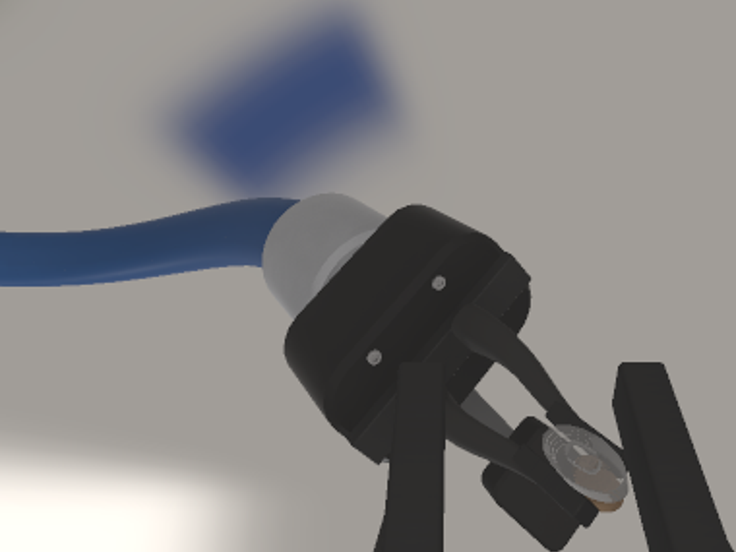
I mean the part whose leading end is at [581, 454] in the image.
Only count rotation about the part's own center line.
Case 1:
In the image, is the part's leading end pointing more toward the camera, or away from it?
Toward
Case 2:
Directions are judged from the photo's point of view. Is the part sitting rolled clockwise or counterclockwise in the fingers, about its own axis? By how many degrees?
Counterclockwise, 11 deg
